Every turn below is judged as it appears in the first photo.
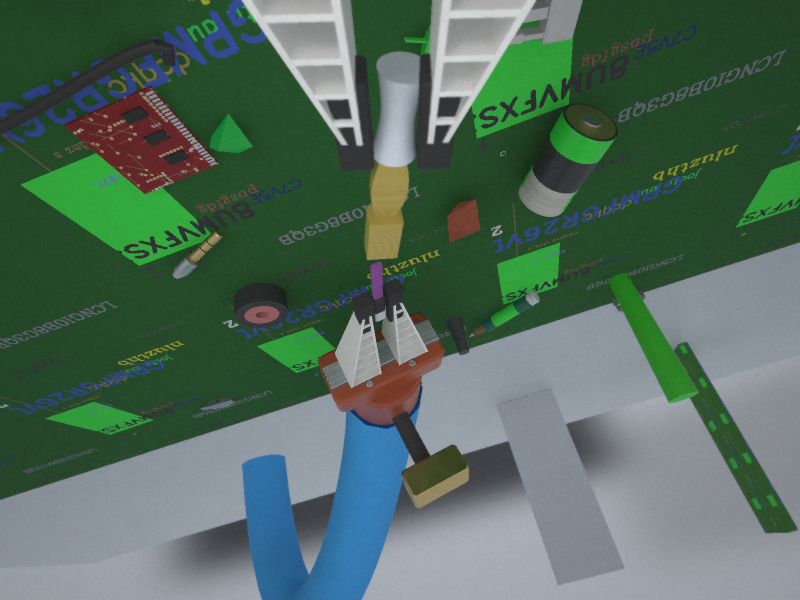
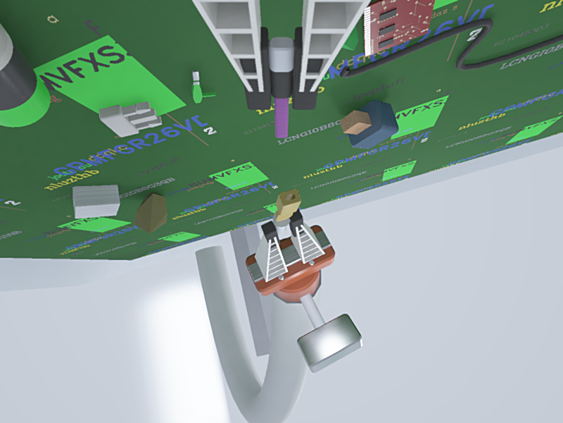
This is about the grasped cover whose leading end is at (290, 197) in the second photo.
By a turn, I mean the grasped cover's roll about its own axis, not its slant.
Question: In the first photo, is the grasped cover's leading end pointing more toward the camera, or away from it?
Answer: Away
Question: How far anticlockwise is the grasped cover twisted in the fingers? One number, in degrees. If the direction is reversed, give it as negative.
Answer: 8
